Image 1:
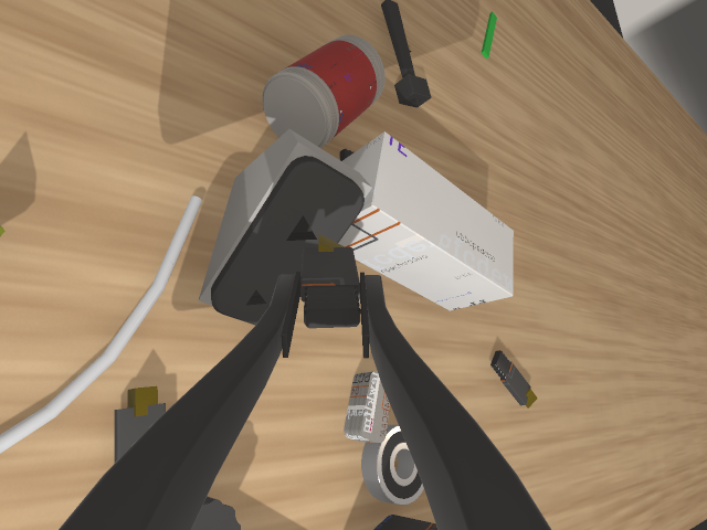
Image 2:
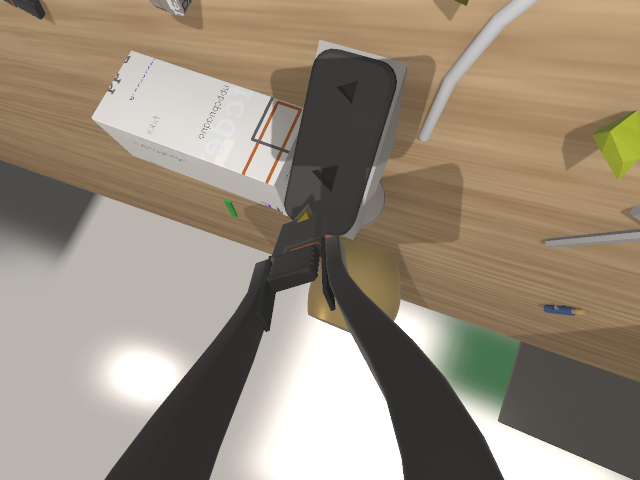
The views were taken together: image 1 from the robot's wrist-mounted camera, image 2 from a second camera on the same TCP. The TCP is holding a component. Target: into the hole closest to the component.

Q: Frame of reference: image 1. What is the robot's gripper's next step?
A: Swing the component's back end 9 degrees right and 12 degrees away from the camera, pivoting on its tip. Twist it 34 degrees clockwise, as seen from its back end. Shift the component 6 mm left and 7 mm away from the camera. Then push it straight in.
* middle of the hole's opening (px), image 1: [302, 231]
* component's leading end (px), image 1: [327, 246]
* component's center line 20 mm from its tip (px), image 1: [329, 274]
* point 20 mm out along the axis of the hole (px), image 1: [314, 258]
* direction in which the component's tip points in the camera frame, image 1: [-0.08, -0.43, 0.90]
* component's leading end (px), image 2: [306, 217]
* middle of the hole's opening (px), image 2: [327, 176]
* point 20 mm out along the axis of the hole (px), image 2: [311, 188]
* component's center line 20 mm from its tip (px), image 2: [300, 240]
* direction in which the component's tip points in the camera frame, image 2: [0.05, -0.43, 0.90]
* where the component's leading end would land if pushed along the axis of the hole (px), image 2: [327, 196]
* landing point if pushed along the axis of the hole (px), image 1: [308, 211]
